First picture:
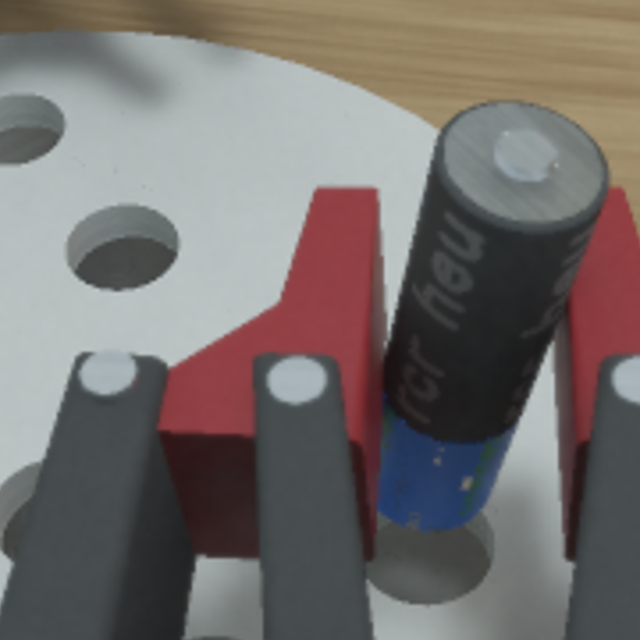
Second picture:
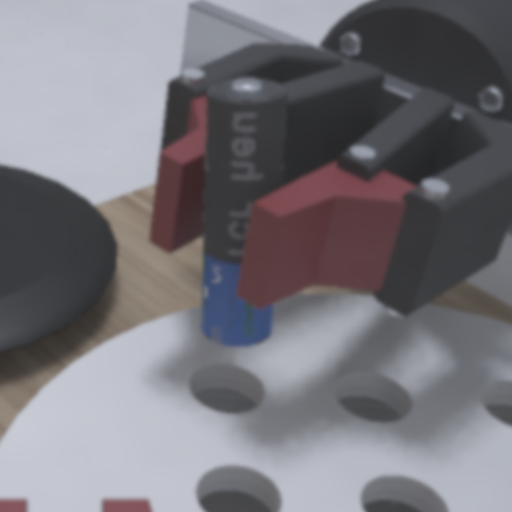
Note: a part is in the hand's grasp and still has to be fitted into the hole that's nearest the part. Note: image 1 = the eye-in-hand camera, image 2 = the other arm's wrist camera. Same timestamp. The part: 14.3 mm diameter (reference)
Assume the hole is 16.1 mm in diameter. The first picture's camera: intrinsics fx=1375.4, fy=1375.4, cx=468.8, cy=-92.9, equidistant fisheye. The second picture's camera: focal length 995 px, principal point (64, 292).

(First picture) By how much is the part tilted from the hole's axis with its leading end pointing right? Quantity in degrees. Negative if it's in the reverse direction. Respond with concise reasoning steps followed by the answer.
Leading end at (425, 474)
50 mm back along its center line: (523, 160)
If it were straight, that would be at (433, 138)
The difference has a component of 90.1 px right
At about 12.6 px/mm, that's 90.1 / 12.6 = 7.2 mm
Its top leans asin(7.2 / 50) = 8° that way, so its leading end points left
Final answer: -8
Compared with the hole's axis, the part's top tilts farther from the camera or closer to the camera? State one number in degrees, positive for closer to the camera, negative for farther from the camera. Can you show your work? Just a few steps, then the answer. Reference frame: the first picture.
If it were straight, the part would be seen about 32° from end-on
It's seen about 31° from end-on
Its top leans 32 - 31 = 1° closer to the camera, so its leading end points farther from the camera
Final answer: +1
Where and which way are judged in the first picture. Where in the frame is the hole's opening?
(424, 544)
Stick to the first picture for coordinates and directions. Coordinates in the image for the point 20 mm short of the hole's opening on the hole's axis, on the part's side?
(427, 451)
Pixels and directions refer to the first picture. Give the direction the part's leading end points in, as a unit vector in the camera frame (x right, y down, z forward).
[-0.18, 0.79, 0.58]
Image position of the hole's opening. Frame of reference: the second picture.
(226, 387)
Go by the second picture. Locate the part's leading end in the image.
(236, 330)
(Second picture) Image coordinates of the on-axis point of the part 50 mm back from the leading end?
(246, 88)
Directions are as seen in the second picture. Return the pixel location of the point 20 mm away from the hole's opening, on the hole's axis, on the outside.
(239, 312)
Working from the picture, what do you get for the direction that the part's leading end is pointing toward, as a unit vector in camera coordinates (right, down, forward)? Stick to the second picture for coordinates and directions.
[0.04, 0.88, 0.47]
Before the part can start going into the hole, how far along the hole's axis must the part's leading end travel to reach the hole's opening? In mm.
15.5 mm
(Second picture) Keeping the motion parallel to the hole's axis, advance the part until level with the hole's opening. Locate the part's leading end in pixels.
(227, 388)
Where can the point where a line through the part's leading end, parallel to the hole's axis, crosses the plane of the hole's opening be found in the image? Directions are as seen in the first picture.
(423, 544)
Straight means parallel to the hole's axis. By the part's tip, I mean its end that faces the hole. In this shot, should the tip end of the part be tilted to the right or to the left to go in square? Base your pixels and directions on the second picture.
It should be tilted to the left.
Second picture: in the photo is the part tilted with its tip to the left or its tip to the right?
right
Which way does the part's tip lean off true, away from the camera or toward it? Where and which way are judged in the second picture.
Toward
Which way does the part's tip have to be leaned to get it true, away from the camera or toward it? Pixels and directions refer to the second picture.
Away
